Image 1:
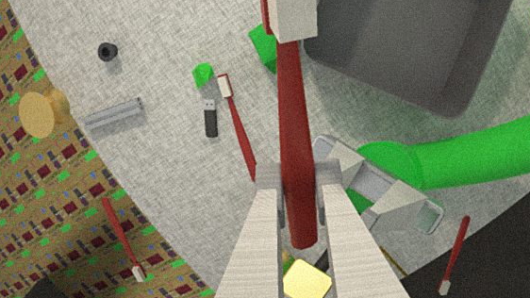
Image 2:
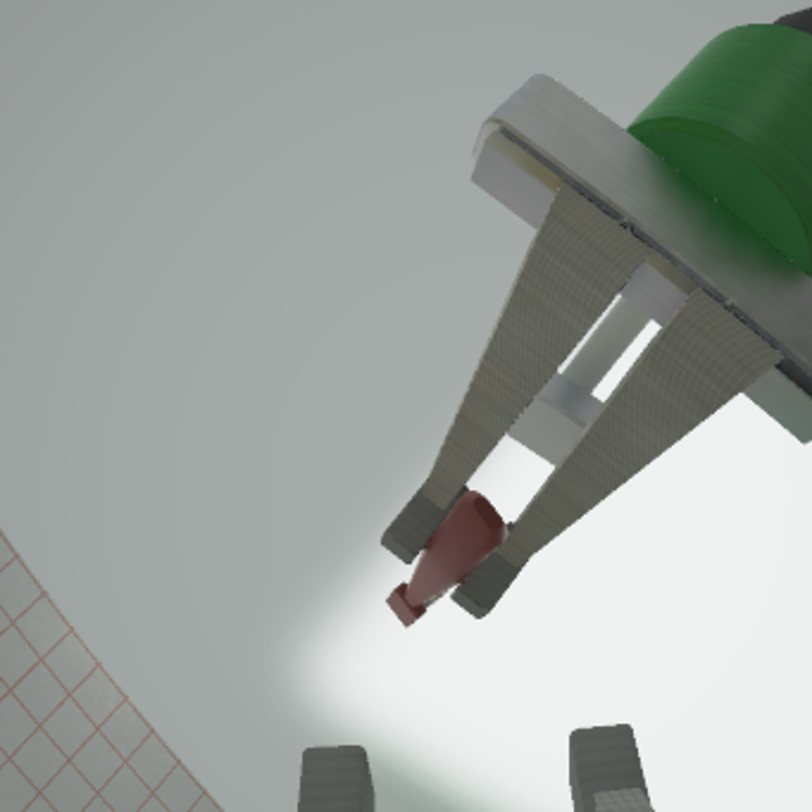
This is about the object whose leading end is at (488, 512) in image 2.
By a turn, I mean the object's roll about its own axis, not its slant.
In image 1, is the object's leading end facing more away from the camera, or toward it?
Away
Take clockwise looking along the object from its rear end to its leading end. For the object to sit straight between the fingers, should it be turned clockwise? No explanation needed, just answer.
Yes
